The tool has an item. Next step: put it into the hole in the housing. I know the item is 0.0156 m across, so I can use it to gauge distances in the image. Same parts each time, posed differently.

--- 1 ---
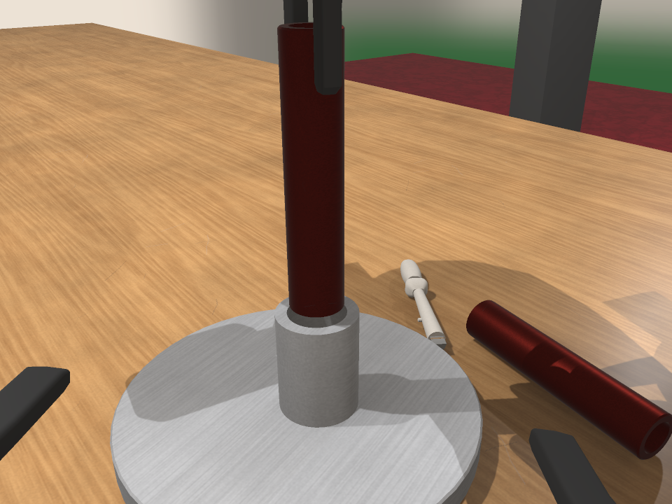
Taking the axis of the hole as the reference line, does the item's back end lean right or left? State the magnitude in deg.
0°
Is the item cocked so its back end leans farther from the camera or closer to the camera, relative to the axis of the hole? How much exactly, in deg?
0°
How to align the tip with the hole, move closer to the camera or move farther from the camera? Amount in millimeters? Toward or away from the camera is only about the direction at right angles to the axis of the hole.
0 mm
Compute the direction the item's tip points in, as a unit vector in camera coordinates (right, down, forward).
[0.01, 0.90, 0.43]

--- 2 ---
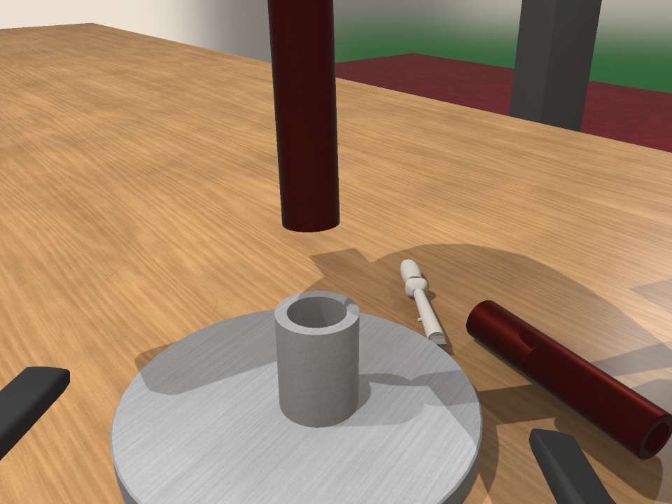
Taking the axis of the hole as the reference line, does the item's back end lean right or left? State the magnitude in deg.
Left, 1°
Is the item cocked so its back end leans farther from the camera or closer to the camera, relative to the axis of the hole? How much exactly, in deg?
Farther, 4°
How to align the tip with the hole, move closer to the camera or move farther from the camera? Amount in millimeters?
Closer, 3 mm
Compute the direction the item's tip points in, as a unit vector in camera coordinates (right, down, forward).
[0.03, 0.93, 0.36]

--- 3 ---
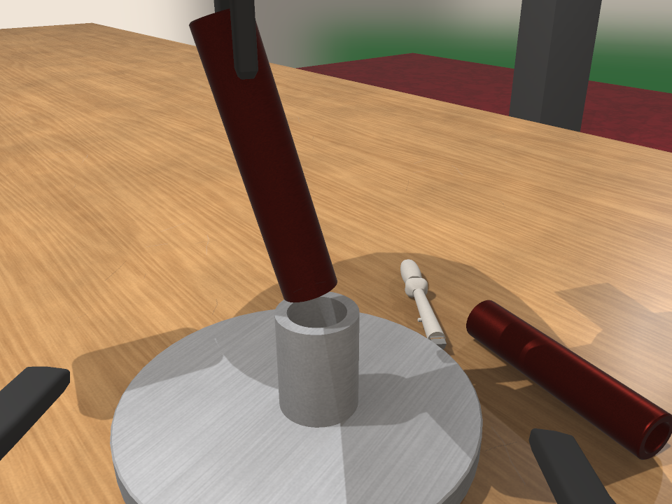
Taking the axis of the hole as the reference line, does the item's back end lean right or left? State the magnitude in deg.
Left, 16°
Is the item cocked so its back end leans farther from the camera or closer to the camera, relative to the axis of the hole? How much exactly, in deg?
Farther, 7°
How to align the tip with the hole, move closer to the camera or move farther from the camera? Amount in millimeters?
Farther, 1 mm
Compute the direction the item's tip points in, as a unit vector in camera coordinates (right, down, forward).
[0.28, 0.91, 0.32]

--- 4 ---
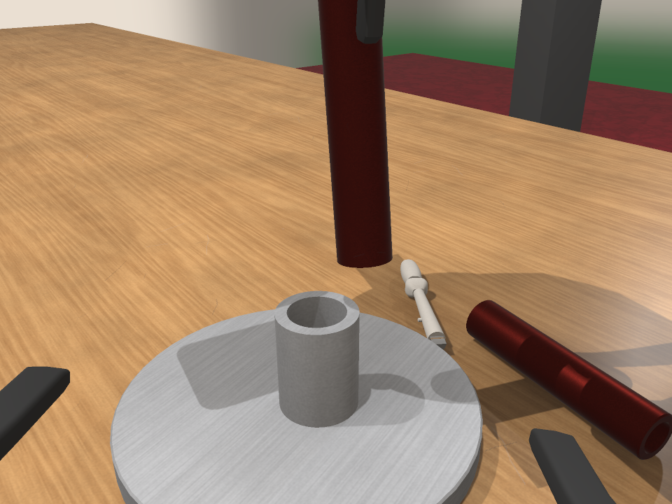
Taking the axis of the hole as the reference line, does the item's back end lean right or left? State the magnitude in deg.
Left, 4°
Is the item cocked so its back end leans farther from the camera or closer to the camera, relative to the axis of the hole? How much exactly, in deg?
Farther, 9°
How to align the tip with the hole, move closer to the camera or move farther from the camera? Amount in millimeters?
Closer, 5 mm
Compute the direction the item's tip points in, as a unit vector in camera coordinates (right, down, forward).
[0.07, 0.95, 0.29]

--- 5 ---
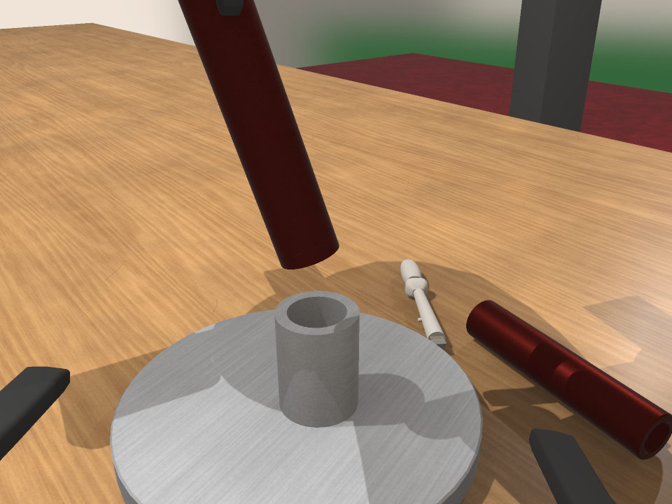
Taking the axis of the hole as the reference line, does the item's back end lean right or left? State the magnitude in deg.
Left, 18°
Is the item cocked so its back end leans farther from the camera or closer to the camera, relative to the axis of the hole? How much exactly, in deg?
Farther, 6°
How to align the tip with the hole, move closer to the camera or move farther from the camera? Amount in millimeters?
Farther, 11 mm
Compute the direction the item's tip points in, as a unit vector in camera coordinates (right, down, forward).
[0.31, 0.89, 0.33]

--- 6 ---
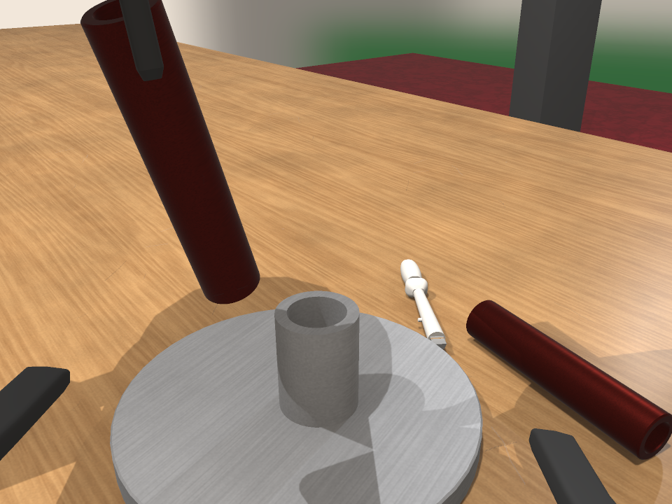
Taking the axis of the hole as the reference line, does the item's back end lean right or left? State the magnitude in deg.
Left, 11°
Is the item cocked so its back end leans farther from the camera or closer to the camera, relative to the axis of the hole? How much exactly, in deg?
Closer, 16°
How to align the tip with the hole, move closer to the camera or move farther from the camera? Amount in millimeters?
Farther, 4 mm
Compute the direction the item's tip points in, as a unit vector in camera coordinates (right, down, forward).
[0.17, 0.73, 0.66]
